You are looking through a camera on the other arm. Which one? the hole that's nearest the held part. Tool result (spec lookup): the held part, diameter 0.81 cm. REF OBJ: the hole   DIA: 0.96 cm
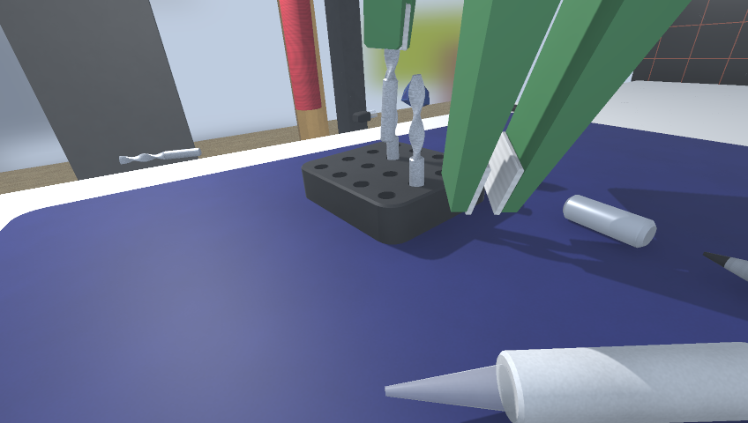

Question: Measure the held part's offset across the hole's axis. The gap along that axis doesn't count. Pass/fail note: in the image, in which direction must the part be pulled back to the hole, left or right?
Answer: Right

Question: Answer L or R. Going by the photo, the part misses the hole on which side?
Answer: L

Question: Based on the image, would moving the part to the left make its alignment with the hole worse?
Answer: Yes

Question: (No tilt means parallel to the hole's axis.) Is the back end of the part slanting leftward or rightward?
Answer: It slants rightward.

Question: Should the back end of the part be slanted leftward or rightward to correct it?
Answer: It should be slanted leftward.
